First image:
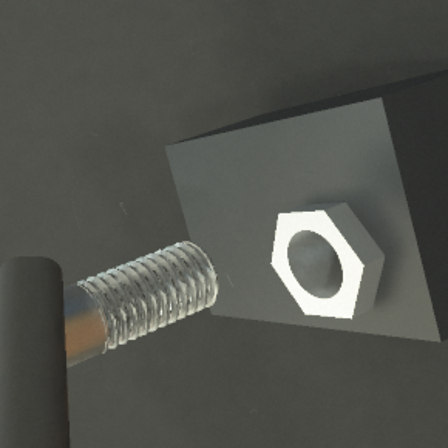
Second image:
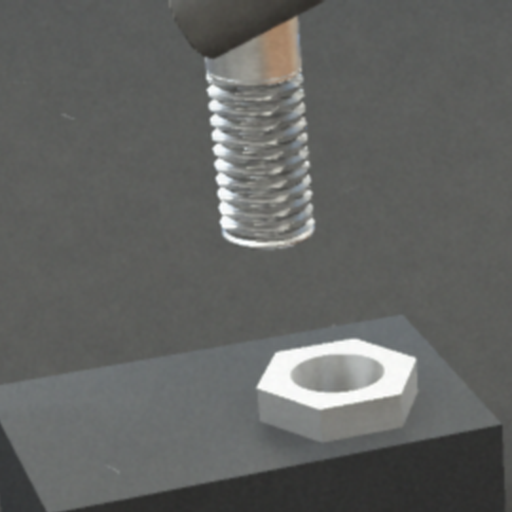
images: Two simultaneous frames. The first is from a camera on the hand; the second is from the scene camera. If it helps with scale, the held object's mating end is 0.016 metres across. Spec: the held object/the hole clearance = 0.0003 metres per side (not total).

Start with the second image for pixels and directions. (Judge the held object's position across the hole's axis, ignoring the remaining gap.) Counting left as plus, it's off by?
9.7 mm
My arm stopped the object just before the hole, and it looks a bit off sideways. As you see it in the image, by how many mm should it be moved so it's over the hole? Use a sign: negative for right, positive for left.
-9.7 mm
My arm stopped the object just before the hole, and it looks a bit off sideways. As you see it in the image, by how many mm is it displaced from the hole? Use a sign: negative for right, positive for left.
+9.7 mm
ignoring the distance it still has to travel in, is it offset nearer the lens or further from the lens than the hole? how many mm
further from the lens, 4.0 mm
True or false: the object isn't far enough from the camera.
False
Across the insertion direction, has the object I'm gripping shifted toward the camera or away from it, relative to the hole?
It has shifted away from the camera.
